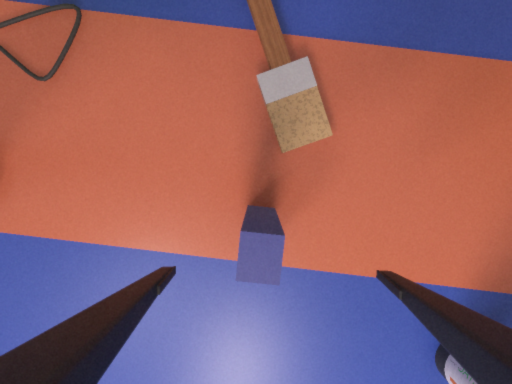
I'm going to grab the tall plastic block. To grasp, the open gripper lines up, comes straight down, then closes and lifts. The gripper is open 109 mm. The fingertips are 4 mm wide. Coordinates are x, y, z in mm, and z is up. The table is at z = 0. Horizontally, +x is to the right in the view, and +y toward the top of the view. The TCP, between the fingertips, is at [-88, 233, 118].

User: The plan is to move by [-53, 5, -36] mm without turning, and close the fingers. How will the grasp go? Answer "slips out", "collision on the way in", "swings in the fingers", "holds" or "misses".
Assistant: collision on the way in

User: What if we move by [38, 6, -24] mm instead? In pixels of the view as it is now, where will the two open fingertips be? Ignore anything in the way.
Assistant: [247, 246] and [422, 249]

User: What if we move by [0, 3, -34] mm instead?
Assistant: [191, 246] and [355, 249]
